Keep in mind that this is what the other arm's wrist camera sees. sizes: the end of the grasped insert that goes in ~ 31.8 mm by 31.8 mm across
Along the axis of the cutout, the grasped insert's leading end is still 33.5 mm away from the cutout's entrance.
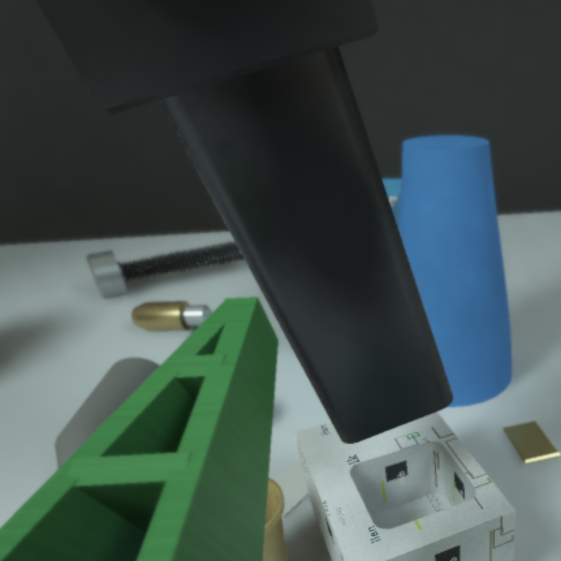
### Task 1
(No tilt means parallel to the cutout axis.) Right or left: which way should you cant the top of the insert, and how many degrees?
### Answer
Right, 13 degrees

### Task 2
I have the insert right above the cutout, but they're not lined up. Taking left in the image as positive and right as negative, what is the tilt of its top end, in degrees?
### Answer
13°

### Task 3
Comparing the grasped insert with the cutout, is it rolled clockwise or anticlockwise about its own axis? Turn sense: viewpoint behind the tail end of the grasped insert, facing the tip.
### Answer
Clockwise

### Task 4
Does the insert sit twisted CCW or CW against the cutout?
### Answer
It sits twisted 10° CW.

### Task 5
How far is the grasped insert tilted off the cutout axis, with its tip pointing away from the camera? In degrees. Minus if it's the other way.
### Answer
5

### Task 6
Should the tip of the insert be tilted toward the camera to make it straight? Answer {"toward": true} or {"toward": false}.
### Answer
{"toward": true}

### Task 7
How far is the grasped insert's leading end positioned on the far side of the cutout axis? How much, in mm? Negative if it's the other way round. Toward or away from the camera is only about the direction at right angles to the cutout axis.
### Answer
-1
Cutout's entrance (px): [411, 480]
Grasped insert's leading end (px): [390, 394]
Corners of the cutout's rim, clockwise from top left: [346, 466], [438, 438], [481, 496], [378, 533]
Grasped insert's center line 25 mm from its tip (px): [359, 321]
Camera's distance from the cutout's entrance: 18.2 cm
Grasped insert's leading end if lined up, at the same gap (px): [403, 391]
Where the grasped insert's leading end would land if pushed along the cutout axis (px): [400, 483]
